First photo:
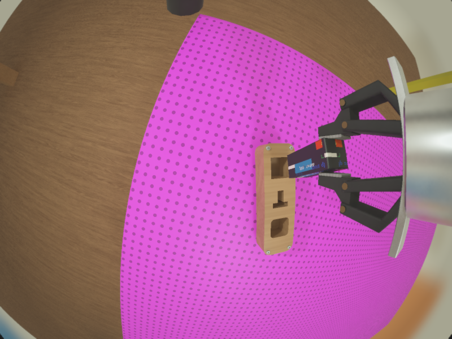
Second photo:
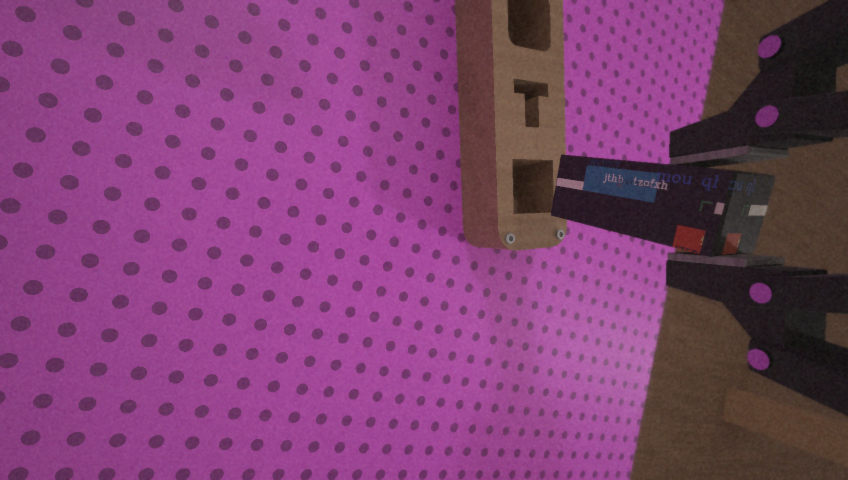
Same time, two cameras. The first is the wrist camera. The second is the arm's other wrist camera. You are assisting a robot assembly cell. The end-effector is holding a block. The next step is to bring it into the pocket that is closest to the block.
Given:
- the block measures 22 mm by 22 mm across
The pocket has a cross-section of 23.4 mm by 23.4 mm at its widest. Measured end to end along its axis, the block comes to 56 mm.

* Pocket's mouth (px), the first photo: (280,167)
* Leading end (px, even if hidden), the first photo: (297,166)
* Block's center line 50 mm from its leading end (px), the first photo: (331,155)
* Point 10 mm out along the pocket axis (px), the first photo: (284,168)
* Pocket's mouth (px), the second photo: (533,186)
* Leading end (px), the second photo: (575,186)
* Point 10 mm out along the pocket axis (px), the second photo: (550,184)
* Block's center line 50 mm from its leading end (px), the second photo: (720,210)
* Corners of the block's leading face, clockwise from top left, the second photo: (560,156), (598,160), (588,213), (550,213)
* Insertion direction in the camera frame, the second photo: [-0.47, -0.04, 0.88]
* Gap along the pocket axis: 26.9 mm
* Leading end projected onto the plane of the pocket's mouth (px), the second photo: (525,191)
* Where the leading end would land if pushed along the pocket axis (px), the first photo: (284,165)

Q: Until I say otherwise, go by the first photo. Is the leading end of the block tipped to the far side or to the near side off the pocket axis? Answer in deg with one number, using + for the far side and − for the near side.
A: 2

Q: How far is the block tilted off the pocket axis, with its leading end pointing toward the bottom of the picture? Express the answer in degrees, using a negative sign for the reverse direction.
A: 12

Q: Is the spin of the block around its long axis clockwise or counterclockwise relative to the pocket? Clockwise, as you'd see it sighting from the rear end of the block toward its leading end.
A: Clockwise

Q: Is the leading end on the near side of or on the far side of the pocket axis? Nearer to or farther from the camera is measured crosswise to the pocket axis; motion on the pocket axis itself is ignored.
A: Far side

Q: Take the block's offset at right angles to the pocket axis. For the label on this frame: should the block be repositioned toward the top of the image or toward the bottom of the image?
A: Bottom

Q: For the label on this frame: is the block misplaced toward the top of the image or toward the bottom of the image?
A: Top

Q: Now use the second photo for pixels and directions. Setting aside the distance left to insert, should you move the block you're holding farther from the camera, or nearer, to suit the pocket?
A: Farther

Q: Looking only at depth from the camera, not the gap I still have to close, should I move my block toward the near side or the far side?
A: Toward the far side.
